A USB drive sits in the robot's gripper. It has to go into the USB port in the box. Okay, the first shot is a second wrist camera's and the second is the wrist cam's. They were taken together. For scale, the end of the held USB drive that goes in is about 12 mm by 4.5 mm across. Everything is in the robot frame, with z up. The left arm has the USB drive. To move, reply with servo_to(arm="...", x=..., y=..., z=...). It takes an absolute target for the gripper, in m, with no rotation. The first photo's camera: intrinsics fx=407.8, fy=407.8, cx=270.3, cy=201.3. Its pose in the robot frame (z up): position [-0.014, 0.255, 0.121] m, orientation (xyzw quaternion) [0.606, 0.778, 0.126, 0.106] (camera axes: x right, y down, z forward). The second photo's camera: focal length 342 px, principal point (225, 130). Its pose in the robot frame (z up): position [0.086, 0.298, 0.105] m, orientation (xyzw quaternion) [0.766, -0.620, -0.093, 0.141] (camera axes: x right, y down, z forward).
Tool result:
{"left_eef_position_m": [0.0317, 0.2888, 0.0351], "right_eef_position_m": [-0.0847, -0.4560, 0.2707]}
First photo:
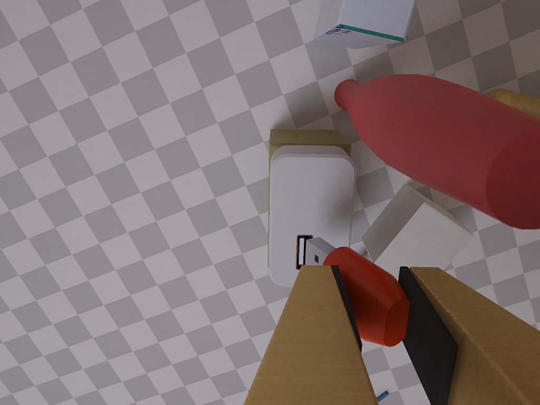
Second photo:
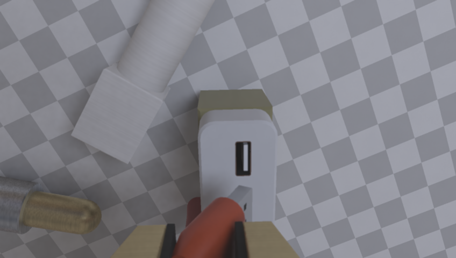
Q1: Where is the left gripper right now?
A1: [0.0317, 0.2888, 0.0351]
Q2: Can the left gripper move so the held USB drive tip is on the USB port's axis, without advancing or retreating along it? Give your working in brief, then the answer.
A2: Now at [0.0317, 0.2888, 0.0351]
Move by [0.0070, 0.0009, 0.0000]
x: 0.0317 + 0.0070 = 0.0387
y: 0.2888 + 0.0009 = 0.2897
z: 0.0351 + 0.0000 = 0.0351
So: servo_to(arm="left", x=0.0387, y=0.2897, z=0.0351)
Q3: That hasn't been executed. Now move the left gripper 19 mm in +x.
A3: servo_to(arm="left", x=0.0507, y=0.2888, z=0.0351)
